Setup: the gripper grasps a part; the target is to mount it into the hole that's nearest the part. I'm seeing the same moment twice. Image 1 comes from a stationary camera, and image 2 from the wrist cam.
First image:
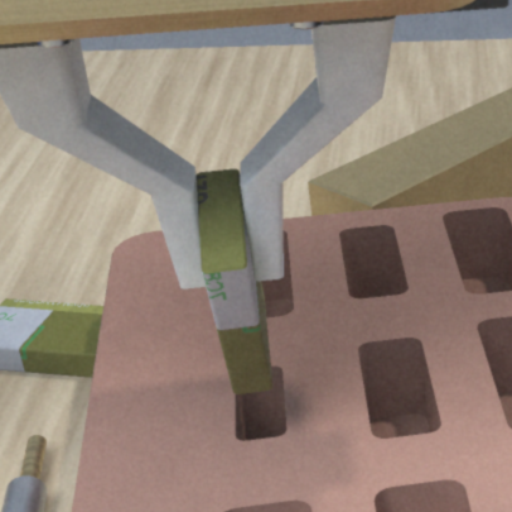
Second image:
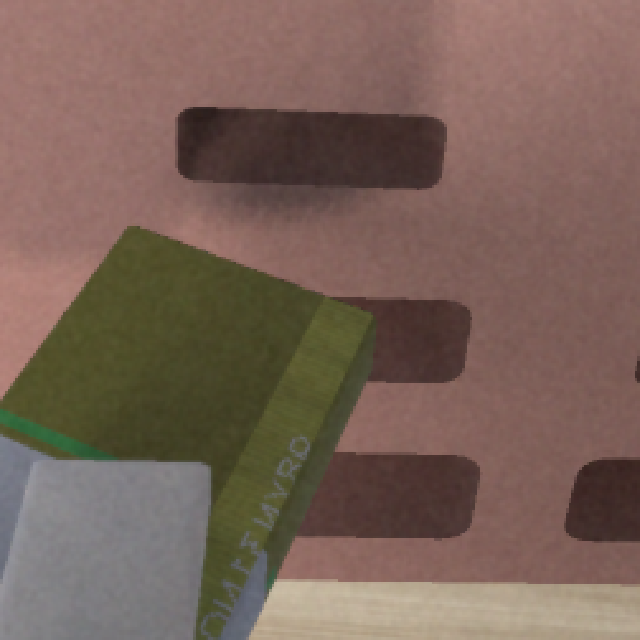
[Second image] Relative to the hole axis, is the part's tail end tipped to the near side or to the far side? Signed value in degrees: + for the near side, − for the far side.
0
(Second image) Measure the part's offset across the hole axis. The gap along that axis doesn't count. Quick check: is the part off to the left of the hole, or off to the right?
It's off to the left.
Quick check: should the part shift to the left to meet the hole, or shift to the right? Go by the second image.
It should shift to the right.
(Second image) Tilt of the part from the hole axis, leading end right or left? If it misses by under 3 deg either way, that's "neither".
right
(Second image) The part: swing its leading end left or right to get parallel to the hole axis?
left
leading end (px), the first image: (249, 344)
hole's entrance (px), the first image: (259, 401)
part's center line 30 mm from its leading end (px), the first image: (225, 238)
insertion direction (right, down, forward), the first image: [0.01, 0.84, 0.55]
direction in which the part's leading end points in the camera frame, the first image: [-0.05, 0.58, 0.81]
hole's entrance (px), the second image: (311, 149)
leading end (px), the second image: (249, 294)
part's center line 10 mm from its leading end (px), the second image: (189, 396)
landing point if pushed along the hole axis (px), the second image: (266, 147)
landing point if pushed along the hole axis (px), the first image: (260, 414)
